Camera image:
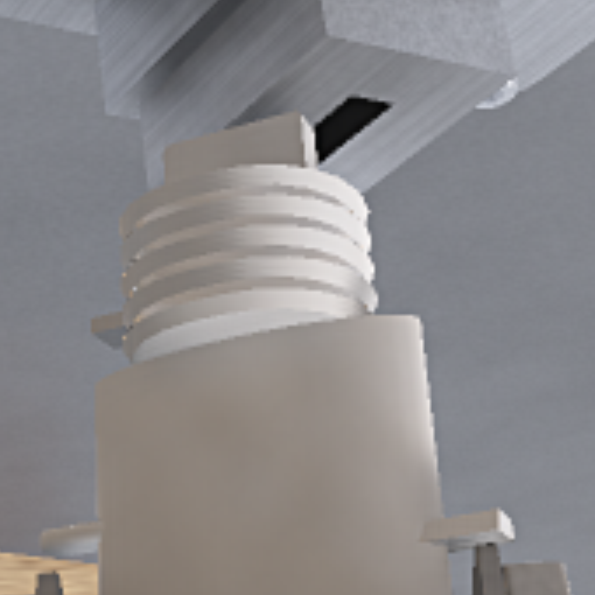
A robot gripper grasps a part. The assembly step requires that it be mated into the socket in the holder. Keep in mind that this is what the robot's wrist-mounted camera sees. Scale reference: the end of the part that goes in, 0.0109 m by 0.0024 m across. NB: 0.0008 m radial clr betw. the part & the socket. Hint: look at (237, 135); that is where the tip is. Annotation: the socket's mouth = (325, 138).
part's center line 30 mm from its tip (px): (264, 537)
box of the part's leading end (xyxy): [166, 110, 309, 158]
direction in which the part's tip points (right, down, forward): [-0.06, -0.89, 0.46]
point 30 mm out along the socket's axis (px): (391, 525)
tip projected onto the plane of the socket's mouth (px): (235, 122)
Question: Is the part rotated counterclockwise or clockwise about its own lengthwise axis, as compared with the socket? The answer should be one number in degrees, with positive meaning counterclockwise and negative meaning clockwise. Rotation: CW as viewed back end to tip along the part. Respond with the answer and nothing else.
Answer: -35
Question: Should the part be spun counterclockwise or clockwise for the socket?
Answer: Counterclockwise
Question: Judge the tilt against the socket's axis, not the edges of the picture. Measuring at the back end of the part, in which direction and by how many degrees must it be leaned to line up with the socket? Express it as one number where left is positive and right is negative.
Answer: -4°
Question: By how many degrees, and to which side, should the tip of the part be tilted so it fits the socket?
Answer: 4° to the left
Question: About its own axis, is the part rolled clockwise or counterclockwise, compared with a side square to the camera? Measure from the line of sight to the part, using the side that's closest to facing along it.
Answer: counterclockwise
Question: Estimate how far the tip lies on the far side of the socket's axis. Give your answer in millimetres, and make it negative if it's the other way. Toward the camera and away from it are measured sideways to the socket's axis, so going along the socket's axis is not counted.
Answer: -4.9
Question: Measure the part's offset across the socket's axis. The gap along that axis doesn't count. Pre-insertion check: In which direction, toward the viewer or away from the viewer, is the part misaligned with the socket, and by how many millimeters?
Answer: Toward the viewer, 4.9 mm
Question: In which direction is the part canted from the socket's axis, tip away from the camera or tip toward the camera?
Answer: away
